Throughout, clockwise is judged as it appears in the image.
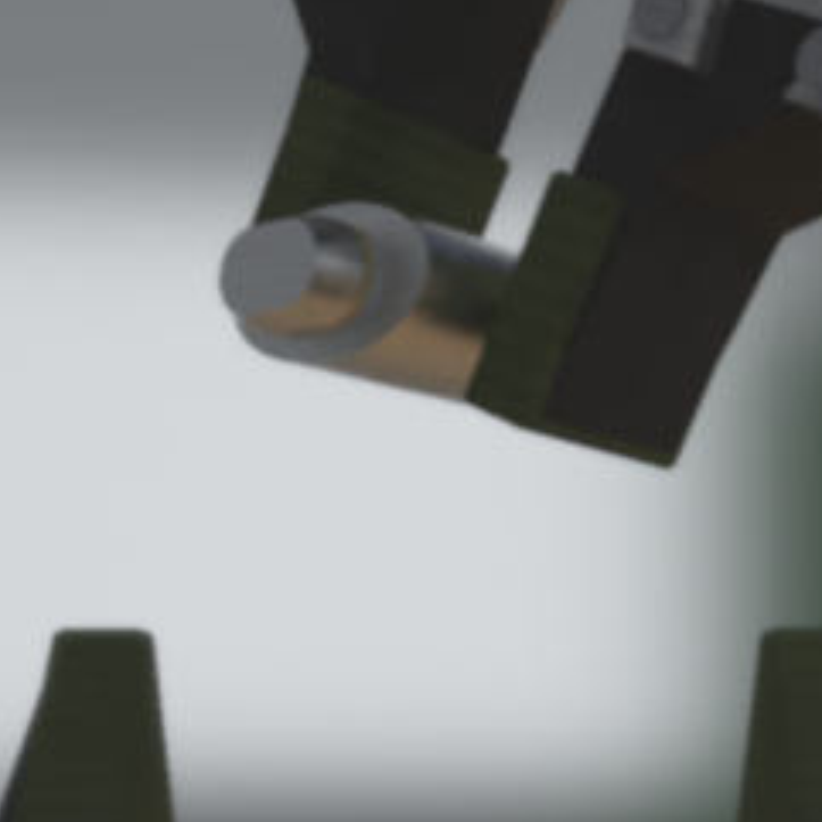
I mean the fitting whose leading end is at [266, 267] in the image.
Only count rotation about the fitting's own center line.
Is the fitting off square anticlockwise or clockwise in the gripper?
Anticlockwise

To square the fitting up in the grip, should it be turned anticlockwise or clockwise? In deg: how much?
24° clockwise
